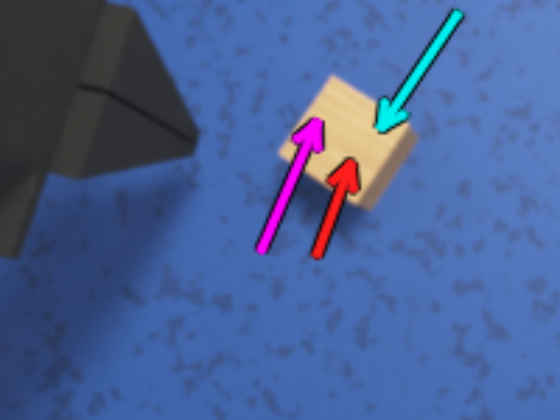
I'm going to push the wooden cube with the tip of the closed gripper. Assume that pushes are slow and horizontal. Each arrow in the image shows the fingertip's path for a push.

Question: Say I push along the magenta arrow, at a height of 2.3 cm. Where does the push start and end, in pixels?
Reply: From [261, 249] to [316, 123]

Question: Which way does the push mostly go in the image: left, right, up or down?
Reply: up

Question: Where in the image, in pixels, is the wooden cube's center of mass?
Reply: [352, 145]

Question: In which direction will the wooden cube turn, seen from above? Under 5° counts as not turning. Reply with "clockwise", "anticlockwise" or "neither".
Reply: clockwise
